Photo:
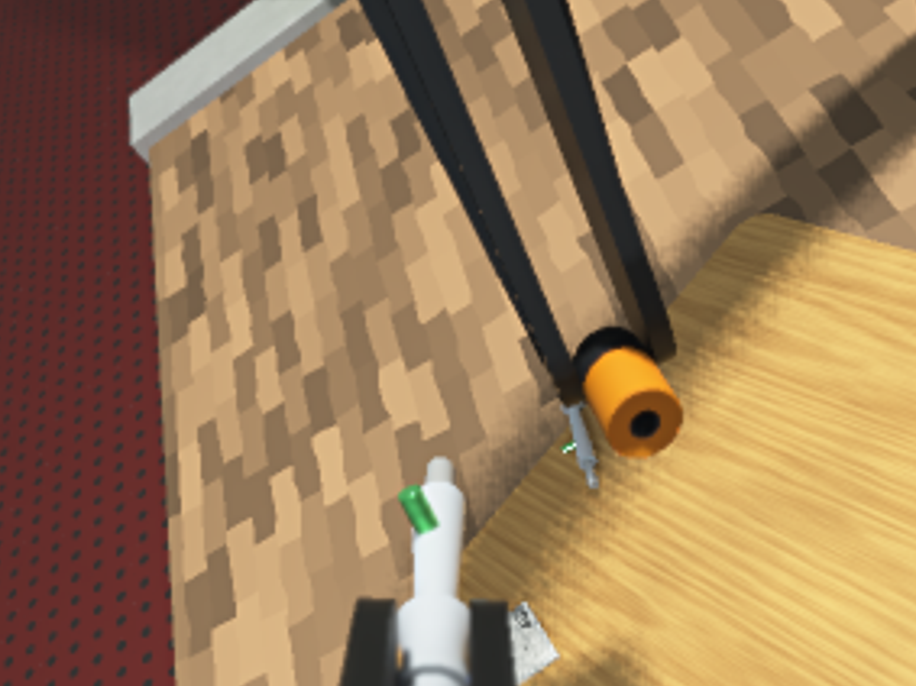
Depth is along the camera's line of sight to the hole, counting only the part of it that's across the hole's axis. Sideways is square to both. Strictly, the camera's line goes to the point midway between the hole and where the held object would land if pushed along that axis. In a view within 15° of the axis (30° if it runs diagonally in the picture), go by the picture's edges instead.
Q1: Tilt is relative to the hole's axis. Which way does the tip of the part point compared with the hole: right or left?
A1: Right

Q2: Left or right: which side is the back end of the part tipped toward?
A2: Left

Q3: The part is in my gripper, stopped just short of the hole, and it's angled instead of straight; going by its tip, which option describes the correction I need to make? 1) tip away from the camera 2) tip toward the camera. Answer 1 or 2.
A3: 2

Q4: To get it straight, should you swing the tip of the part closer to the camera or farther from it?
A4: closer

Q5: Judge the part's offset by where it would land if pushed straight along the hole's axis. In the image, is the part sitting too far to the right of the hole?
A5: No

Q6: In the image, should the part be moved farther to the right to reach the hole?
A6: Yes
